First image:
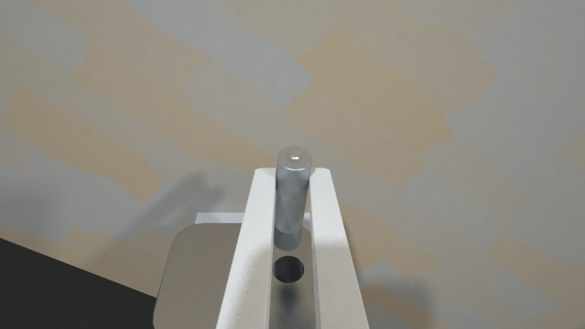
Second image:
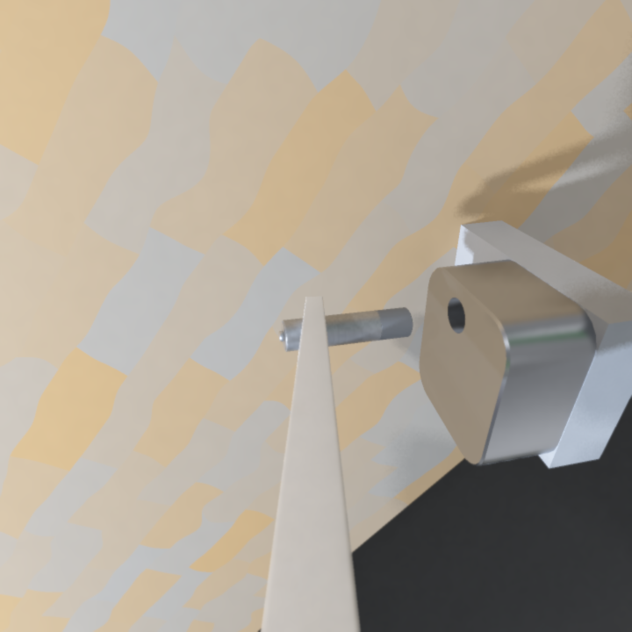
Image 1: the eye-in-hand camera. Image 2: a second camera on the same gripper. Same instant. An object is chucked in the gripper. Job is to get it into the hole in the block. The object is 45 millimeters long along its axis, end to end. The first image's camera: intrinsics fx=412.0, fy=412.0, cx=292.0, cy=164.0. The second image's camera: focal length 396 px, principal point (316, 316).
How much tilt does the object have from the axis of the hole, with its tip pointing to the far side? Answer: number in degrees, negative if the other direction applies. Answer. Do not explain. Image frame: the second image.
5.2
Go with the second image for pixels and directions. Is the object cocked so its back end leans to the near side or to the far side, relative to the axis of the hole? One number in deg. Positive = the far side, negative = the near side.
-5.2
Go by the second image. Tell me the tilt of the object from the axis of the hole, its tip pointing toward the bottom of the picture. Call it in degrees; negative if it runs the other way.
1.0
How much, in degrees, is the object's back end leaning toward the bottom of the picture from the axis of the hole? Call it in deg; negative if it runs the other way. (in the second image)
-1.0
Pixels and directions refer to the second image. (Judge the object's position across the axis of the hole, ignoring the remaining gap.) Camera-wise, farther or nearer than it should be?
Farther
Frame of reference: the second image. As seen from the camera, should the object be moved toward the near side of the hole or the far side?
near
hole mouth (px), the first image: (288, 269)
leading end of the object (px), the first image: (286, 239)
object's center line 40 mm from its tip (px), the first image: (293, 166)
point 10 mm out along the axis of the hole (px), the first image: (288, 254)
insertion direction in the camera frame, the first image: [0.00, 0.75, 0.67]
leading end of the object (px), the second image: (406, 321)
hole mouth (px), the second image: (456, 315)
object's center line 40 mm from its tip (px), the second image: (295, 334)
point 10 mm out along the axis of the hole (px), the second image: (429, 319)
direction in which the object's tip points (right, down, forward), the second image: [0.97, -0.10, 0.21]
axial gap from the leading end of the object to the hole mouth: 18.0 mm
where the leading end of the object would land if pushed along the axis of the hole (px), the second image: (454, 315)
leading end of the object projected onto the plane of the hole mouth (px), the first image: (287, 267)
